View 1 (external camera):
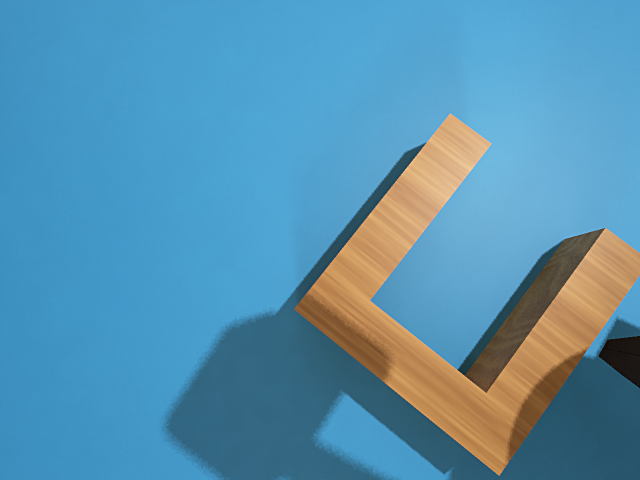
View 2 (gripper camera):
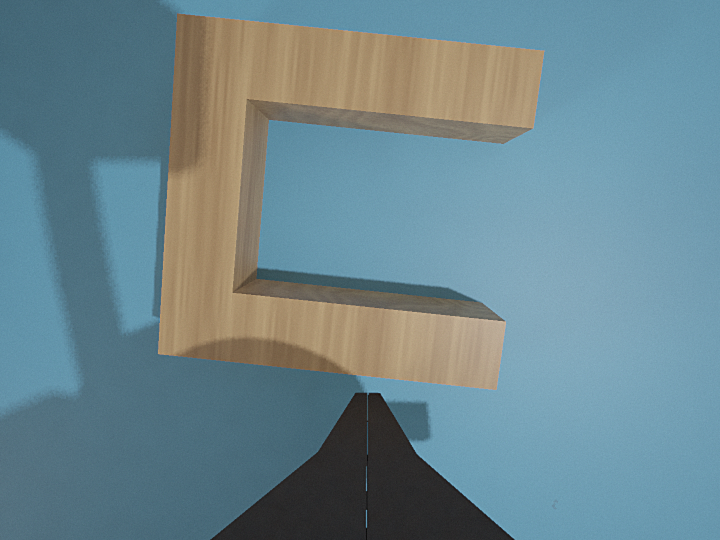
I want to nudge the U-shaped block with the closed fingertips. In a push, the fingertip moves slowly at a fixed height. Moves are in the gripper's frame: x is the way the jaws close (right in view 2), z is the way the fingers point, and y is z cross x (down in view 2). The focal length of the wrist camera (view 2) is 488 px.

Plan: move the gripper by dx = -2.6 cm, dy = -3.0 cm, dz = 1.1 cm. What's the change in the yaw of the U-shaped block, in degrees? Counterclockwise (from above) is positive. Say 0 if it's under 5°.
-12

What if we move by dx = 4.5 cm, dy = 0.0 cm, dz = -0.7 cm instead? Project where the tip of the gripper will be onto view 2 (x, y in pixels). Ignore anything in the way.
(533, 431)

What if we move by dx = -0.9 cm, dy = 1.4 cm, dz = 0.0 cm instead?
(337, 444)

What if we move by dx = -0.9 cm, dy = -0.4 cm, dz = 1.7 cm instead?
(338, 361)

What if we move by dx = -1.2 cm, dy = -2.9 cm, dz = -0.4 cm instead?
(322, 330)
